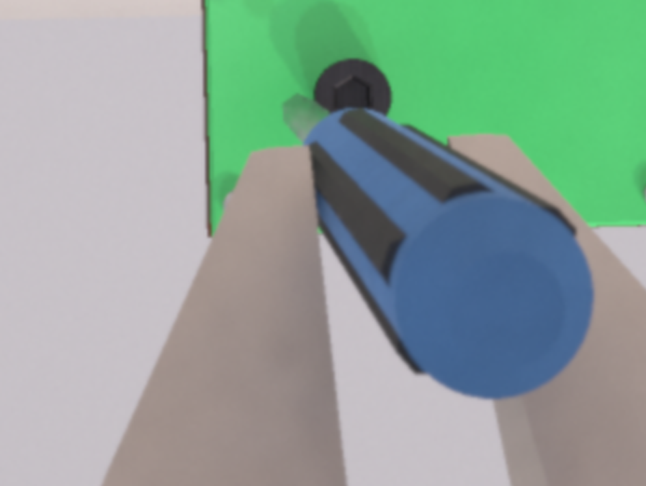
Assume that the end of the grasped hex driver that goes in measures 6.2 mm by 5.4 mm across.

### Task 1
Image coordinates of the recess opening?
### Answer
(353, 96)
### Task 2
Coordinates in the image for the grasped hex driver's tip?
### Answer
(297, 110)
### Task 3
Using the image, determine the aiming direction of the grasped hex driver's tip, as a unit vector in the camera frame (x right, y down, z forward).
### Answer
[-0.07, -0.01, 1.00]
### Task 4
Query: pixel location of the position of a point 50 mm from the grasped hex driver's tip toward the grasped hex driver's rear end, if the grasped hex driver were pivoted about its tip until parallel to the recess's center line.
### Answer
(307, 117)
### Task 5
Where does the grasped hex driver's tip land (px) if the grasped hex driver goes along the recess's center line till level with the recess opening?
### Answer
(297, 110)
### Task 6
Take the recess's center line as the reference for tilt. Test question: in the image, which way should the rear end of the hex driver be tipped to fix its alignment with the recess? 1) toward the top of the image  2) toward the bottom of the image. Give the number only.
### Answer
1
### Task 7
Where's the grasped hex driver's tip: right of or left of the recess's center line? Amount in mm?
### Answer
Left, 10.0 mm
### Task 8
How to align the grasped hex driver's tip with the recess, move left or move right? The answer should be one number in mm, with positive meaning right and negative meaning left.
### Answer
10.0
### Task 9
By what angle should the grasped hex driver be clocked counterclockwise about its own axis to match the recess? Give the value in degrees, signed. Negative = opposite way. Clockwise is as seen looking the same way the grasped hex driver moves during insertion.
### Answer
-2
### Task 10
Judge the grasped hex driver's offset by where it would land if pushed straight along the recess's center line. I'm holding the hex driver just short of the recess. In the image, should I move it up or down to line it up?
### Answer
up
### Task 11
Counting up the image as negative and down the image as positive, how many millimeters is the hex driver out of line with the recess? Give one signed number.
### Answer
+2.4 mm
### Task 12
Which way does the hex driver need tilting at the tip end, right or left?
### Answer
Right
